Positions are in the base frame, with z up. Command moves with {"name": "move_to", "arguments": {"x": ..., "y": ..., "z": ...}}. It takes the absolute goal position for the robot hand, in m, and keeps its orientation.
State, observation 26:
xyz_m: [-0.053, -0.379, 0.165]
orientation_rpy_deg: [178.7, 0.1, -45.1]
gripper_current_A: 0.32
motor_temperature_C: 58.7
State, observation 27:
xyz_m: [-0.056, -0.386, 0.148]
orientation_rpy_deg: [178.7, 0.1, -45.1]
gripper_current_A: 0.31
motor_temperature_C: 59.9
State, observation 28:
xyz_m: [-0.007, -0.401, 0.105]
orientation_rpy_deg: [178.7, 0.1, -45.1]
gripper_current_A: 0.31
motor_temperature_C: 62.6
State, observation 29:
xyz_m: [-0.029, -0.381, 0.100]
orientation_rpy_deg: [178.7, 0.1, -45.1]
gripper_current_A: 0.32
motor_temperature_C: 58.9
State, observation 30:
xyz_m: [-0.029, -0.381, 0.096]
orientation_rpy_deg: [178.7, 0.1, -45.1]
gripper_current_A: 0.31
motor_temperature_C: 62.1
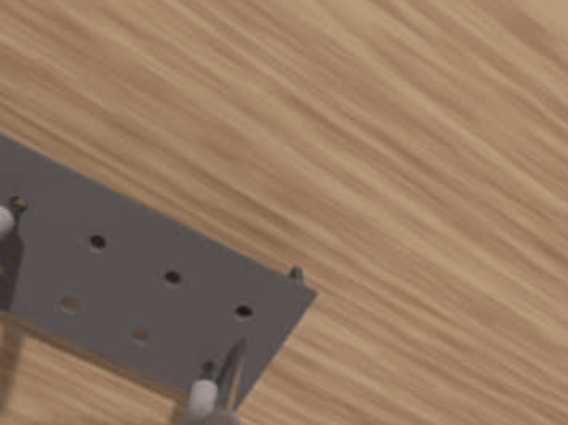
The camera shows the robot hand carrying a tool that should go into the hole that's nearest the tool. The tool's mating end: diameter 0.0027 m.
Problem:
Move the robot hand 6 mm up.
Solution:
{"name": "move_to", "arguments": {"x": -0.029, "y": -0.381, "z": 0.102}}
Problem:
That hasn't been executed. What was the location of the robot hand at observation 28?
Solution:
[-0.007, -0.401, 0.105]
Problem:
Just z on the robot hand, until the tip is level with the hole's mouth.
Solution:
{"name": "move_to", "arguments": {"x": -0.029, "y": -0.381, "z": 0.091}}
